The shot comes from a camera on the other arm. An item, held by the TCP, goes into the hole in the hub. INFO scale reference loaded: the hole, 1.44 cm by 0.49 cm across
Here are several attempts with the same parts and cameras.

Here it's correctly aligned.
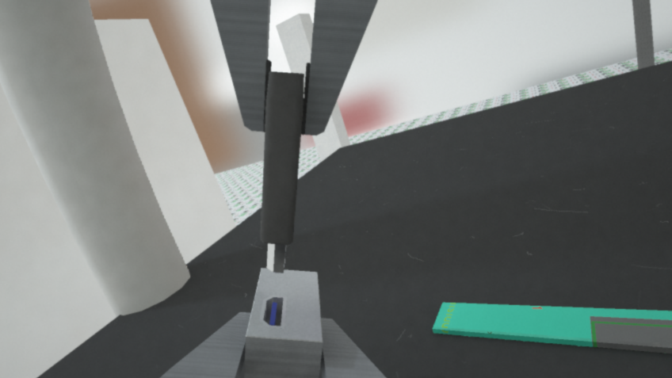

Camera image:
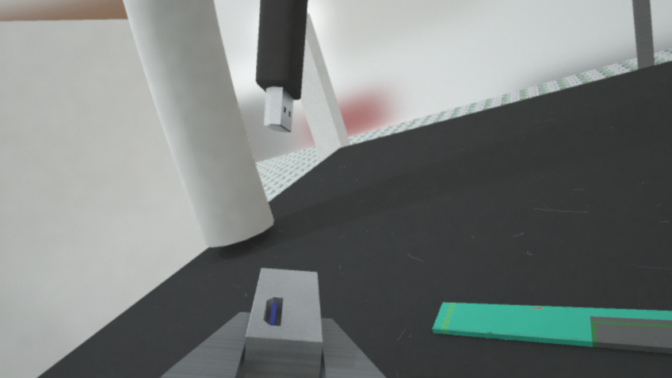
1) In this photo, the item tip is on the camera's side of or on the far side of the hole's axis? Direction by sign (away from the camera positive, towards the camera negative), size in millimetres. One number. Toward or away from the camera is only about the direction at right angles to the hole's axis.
4.5
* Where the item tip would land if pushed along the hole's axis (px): (267, 301)
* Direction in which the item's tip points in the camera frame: [-0.07, 0.99, 0.10]

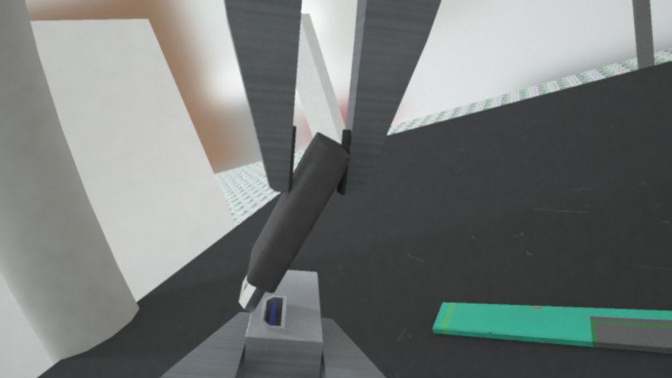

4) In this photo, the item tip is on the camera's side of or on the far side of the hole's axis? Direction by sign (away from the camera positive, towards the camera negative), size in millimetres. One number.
0.5
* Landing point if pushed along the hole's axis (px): (247, 308)
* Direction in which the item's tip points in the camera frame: [-0.46, 0.83, 0.32]

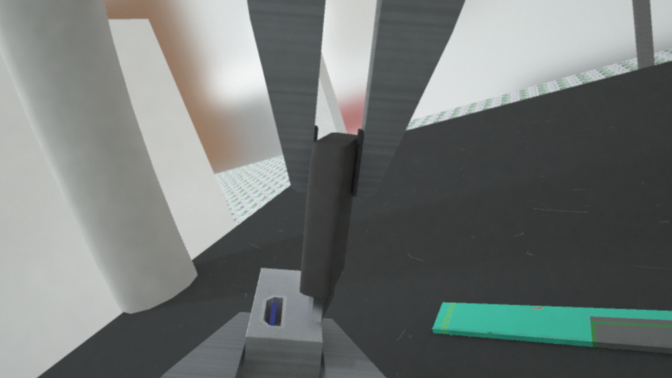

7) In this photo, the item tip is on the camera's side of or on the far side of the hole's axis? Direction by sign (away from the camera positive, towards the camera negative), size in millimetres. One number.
1.1
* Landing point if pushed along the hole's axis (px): (319, 312)
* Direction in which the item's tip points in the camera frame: [-0.06, 0.93, 0.36]

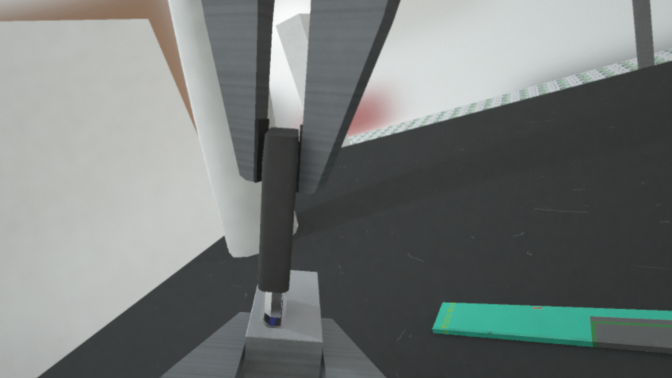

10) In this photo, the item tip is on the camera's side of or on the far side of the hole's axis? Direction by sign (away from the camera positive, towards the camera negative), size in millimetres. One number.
0.1
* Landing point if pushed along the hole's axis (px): (273, 310)
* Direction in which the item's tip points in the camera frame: [-0.06, 0.95, 0.31]

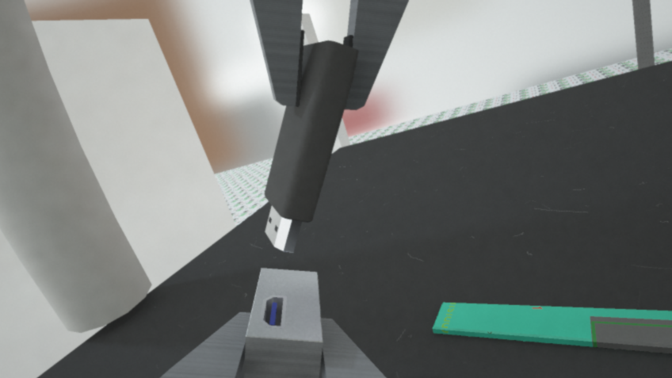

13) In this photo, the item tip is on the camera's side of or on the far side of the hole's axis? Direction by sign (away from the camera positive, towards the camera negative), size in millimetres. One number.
-2.4
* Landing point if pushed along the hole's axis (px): (272, 315)
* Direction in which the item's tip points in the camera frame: [-0.26, 0.93, 0.26]

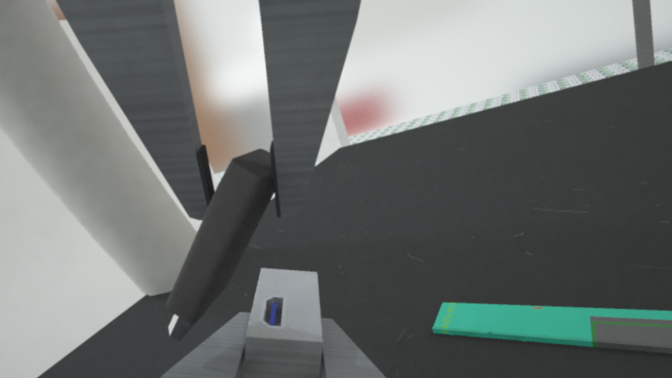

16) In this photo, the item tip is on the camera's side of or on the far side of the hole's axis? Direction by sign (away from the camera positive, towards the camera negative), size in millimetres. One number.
-5.9
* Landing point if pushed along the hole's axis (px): (185, 325)
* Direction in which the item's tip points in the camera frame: [-0.44, 0.82, 0.37]

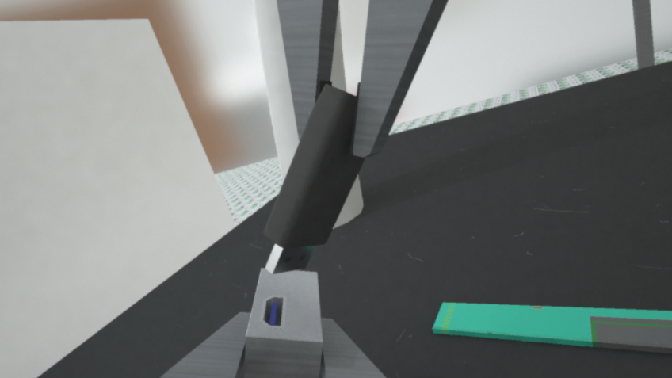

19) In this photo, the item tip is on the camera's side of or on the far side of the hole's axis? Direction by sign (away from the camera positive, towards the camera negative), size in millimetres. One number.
0.3
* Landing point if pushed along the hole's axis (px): (280, 310)
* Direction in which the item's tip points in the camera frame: [-0.37, 0.88, 0.30]
